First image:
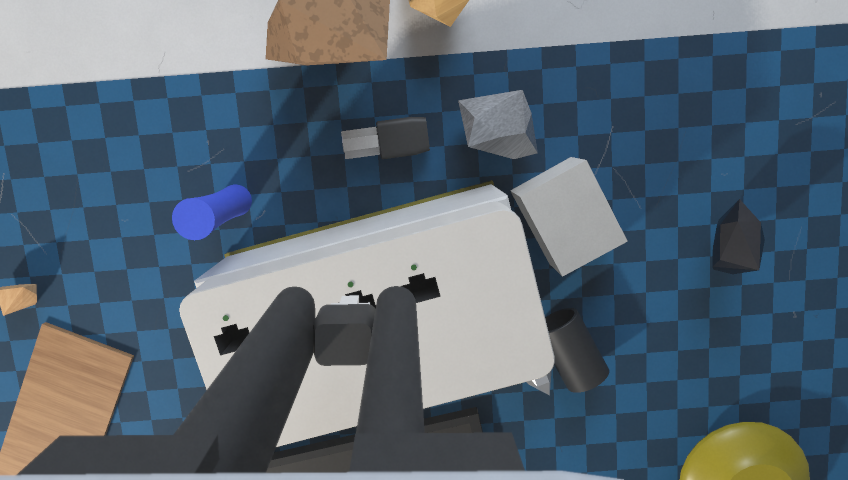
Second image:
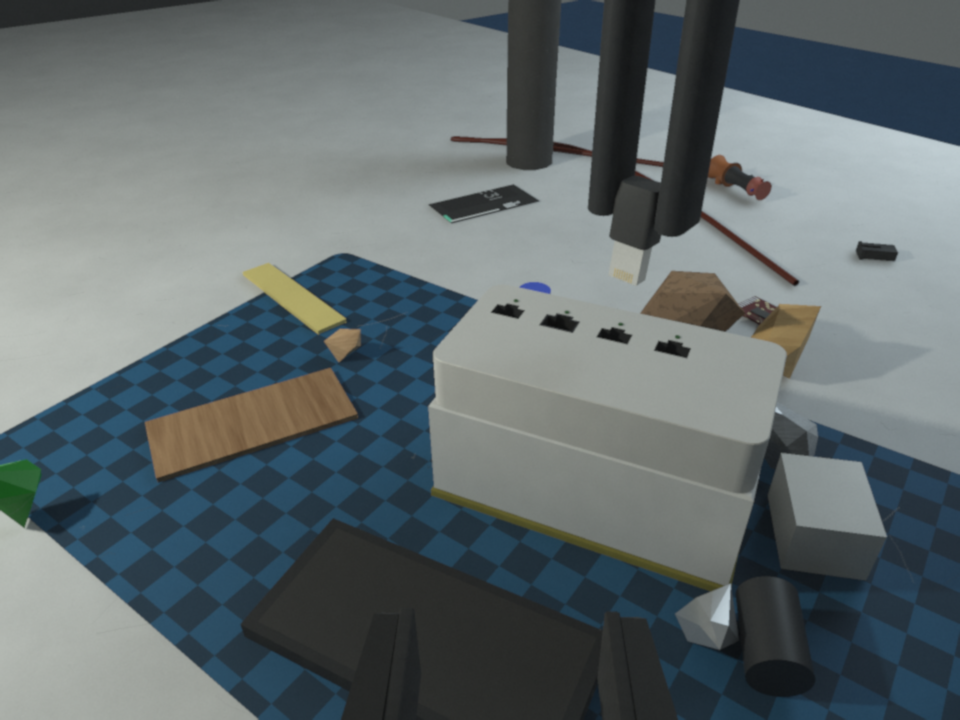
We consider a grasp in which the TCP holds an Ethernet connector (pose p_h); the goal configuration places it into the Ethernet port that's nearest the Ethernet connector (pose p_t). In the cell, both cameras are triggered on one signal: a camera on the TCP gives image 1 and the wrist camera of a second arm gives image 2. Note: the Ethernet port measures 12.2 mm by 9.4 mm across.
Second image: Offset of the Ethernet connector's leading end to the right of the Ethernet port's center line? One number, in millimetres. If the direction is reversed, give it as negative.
1.9
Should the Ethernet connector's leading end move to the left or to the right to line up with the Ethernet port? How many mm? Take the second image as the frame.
left, 1.9 mm
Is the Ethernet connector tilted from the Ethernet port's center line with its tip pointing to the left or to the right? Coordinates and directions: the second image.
left
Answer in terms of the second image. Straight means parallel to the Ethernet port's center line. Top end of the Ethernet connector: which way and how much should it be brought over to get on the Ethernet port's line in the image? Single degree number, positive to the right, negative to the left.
-4°
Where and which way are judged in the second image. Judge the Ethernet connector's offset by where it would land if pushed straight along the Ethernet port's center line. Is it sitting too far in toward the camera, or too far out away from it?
Too far out away from it
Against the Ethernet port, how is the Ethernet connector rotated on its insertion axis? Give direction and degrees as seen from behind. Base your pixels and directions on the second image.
Clockwise 15°
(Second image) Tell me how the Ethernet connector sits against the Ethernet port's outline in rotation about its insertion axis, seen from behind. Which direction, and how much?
Clockwise, 15 degrees
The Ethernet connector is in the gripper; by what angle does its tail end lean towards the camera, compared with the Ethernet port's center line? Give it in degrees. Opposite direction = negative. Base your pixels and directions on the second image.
-3
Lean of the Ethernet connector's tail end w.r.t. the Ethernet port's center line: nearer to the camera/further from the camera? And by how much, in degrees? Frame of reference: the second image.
further, 3°
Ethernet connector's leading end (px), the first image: [350, 313]
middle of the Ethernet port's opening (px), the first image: [357, 308]
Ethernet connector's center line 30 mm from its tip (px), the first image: [344, 338]
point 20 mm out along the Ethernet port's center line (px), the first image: [353, 326]
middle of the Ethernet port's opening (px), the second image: [614, 336]
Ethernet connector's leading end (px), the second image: [626, 278]
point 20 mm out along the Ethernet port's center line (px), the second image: [619, 290]
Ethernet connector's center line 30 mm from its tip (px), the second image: [642, 199]
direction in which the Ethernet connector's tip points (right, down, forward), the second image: [-0.06, 0.83, 0.55]
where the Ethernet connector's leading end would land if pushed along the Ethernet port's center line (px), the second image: [620, 330]
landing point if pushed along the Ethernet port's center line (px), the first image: [356, 293]
